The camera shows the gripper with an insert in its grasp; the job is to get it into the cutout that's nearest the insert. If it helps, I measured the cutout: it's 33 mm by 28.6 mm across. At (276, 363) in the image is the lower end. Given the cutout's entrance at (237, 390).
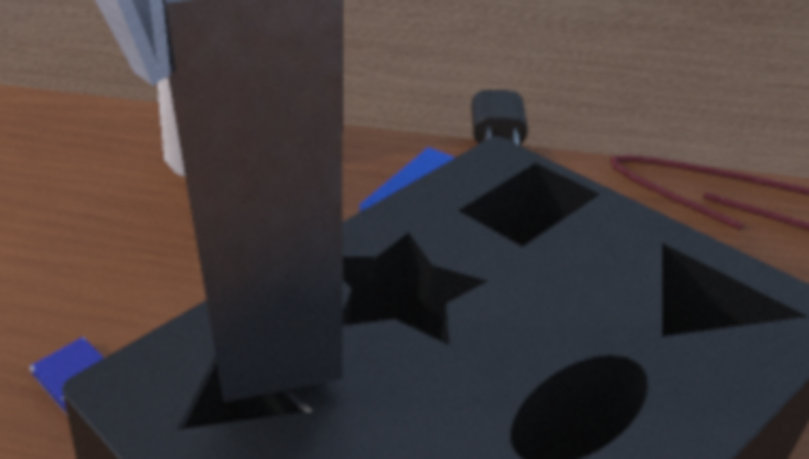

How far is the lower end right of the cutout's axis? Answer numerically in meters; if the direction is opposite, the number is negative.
+0.011
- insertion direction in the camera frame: [0.05, 0.80, 0.59]
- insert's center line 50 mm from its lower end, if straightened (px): (277, 220)
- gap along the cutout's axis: 0.003 m
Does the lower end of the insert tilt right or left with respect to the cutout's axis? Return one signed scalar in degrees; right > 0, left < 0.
+3
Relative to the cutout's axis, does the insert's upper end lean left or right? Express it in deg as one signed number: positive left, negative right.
+3
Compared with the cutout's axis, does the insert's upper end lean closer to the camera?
yes
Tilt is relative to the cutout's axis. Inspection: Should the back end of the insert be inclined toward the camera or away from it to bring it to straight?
The back end should be inclined 9° away from the camera.
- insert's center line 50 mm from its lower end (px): (265, 242)
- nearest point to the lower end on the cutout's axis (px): (237, 383)
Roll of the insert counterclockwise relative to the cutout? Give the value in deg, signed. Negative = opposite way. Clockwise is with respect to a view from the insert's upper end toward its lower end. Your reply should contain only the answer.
0
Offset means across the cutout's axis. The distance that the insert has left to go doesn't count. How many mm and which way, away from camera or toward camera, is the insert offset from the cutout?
8 mm away from the camera.
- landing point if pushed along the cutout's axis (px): (276, 369)
